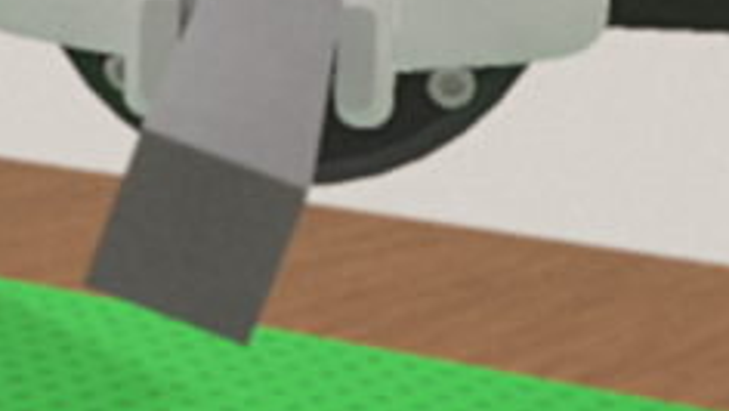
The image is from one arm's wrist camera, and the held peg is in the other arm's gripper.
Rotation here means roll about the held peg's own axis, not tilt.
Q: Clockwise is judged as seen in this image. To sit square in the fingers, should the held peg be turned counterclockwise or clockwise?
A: counterclockwise
